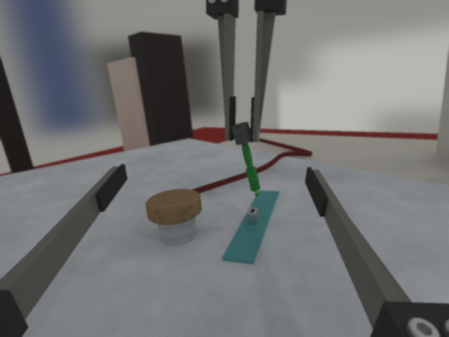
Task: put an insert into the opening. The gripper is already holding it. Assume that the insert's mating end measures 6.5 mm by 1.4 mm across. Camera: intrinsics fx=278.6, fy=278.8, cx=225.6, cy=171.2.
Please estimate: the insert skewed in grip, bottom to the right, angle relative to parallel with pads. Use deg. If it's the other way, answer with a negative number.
+14
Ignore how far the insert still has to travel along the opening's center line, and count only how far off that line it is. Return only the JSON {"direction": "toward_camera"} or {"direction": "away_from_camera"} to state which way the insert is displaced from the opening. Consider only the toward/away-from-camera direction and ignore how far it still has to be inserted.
{"direction": "away_from_camera"}
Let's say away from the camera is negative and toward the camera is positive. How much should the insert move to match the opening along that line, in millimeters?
+3.6 mm
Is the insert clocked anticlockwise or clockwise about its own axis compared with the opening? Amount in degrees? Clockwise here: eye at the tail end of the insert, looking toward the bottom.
Unclear from this view: somewhere between 12° clockwise and 41° anticlockwise. A closer look or another angle would help.
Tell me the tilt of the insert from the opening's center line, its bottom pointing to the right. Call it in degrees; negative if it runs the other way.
+10
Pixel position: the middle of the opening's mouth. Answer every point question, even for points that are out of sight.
(252, 210)
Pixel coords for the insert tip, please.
(257, 196)
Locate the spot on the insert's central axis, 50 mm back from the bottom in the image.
(241, 131)
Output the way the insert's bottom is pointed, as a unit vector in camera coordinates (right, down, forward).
[0.25, 0.92, 0.29]
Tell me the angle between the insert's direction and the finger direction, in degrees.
15°
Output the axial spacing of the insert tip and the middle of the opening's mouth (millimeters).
10.1 mm
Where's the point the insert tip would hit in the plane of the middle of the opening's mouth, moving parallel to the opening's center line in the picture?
(258, 208)
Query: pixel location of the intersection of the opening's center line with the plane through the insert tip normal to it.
(251, 198)
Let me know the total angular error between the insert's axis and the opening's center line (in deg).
10°
